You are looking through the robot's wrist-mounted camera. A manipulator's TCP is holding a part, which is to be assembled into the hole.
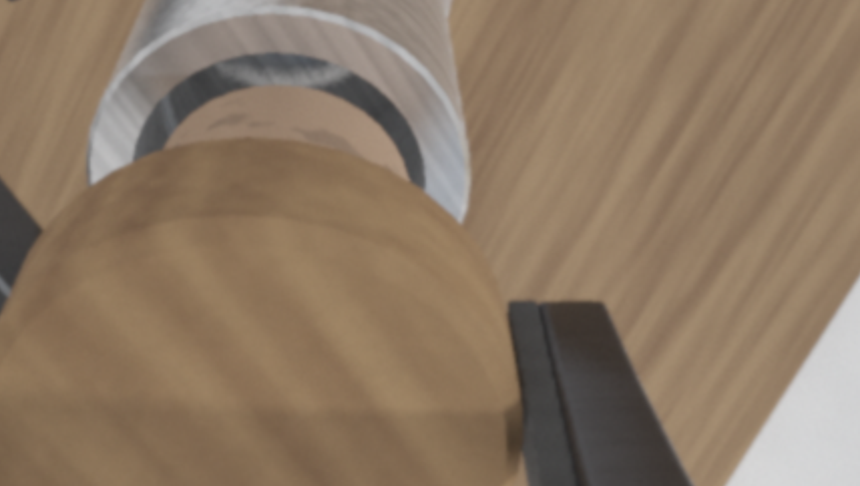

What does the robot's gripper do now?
It's lined up and straight, so push it straight in.

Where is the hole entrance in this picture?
x=279, y=185

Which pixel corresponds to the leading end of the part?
x=282, y=199

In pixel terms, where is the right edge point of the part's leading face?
x=408, y=213

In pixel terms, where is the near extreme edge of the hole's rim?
x=295, y=53

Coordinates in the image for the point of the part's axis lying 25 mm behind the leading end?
x=250, y=447

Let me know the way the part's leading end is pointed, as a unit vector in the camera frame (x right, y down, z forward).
[-0.03, -0.47, 0.88]

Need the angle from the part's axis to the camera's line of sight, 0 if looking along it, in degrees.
32°

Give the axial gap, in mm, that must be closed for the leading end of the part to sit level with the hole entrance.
1.9 mm

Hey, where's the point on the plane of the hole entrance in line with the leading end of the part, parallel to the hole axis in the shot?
x=284, y=185
